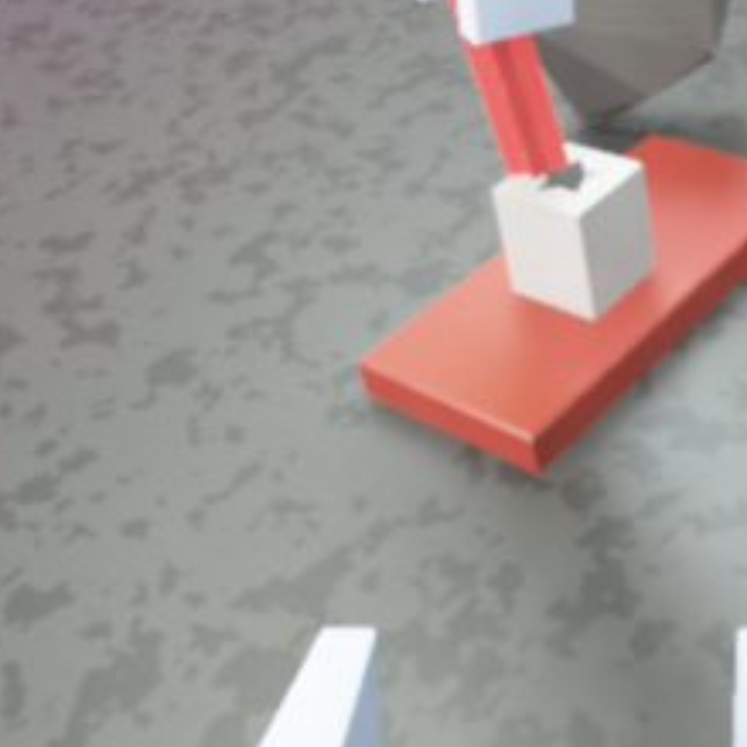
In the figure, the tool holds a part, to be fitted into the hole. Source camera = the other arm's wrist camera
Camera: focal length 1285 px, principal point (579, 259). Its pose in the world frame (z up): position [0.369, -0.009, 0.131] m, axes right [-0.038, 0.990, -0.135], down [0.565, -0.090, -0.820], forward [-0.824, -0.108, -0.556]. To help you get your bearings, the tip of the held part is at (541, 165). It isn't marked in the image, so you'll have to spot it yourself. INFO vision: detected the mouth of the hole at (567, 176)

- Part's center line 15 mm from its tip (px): (514, 80)
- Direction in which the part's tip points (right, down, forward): [0.27, 0.86, 0.44]
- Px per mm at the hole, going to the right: 6.3
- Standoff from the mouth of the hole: 1.1 mm
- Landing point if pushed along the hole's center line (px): (542, 171)
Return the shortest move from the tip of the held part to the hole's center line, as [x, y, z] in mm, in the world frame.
[2.5, 4.2, 0.0]
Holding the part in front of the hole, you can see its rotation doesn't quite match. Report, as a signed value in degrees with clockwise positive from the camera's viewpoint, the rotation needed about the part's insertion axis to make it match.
-25.2 degrees
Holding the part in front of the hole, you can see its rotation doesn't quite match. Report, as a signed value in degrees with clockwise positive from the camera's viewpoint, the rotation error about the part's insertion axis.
+25.2 degrees
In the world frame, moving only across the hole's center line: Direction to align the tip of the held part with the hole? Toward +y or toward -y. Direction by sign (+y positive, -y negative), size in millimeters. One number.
4.2
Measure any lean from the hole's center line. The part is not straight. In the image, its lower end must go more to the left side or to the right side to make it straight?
left
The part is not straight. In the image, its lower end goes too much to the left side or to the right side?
right
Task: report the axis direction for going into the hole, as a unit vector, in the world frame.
[0.00, 0.00, -1.00]
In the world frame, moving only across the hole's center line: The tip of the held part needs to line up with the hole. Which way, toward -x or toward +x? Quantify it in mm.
2.5 mm +x
